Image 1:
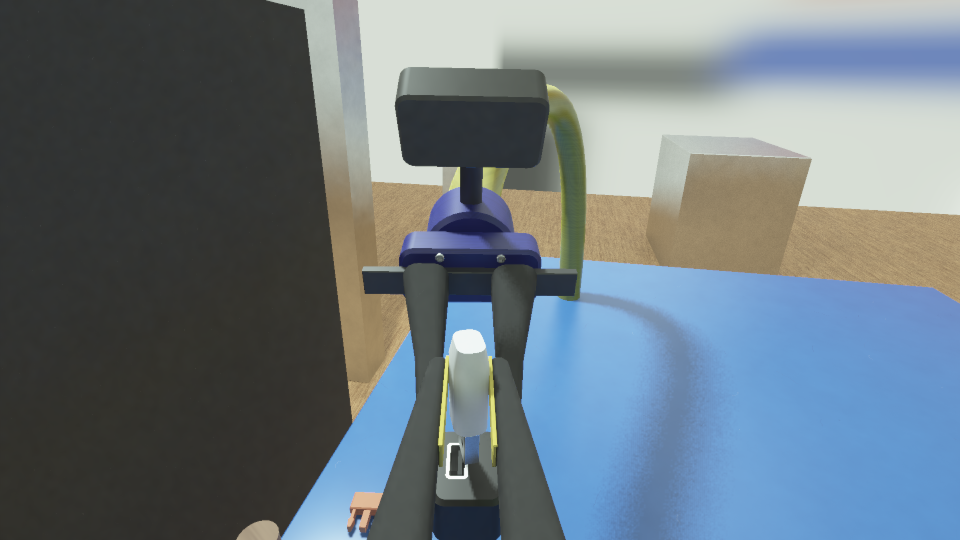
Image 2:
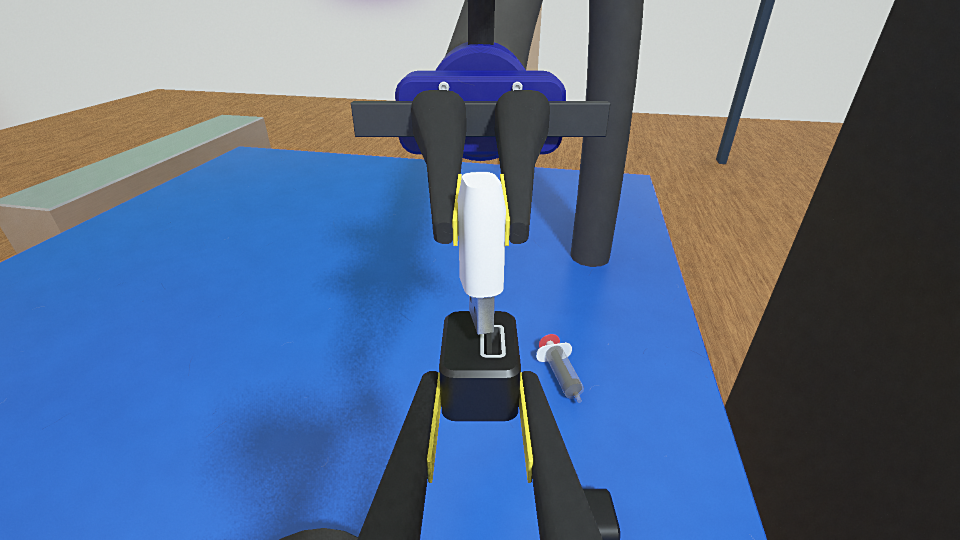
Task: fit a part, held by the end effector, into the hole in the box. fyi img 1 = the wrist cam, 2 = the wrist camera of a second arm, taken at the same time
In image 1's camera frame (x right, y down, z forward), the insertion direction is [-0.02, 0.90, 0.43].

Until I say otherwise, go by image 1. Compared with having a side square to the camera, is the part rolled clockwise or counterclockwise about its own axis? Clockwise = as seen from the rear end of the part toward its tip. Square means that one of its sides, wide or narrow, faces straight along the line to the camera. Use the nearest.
Counterclockwise
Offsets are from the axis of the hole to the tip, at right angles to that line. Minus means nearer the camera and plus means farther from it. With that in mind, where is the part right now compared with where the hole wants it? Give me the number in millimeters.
-1.1 mm
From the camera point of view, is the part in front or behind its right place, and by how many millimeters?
In front, 1.1 mm
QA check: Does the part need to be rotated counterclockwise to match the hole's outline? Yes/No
No
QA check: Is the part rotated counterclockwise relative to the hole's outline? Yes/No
Yes
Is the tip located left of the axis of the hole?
No
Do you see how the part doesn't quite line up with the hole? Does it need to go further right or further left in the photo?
It needs to go further left.
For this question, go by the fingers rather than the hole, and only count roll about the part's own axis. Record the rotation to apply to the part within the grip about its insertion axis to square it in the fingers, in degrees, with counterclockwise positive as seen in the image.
-12°
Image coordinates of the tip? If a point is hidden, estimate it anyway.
(467, 449)
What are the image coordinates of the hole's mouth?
(457, 460)
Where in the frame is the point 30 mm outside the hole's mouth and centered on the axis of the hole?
(457, 386)
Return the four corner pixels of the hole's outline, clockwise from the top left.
(450, 445), (465, 445), (464, 476), (448, 476)
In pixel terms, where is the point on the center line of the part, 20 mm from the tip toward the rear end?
(468, 399)
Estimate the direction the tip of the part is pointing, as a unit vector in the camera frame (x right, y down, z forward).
[-0.02, 0.90, 0.43]
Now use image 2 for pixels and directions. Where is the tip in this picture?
(481, 320)
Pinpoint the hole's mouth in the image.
(492, 340)
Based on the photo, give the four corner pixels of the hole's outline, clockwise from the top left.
(483, 327), (500, 327), (502, 354), (484, 354)
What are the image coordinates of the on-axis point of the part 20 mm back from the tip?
(481, 257)
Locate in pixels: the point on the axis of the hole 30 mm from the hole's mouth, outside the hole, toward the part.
(494, 245)
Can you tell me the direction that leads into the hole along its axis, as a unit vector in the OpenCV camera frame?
[0.00, 0.87, 0.50]
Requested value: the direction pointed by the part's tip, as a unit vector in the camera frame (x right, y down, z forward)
[0.00, 0.87, 0.50]
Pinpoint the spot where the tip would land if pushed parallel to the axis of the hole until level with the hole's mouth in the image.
(481, 338)
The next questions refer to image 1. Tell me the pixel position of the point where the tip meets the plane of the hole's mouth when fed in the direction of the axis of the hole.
(467, 462)
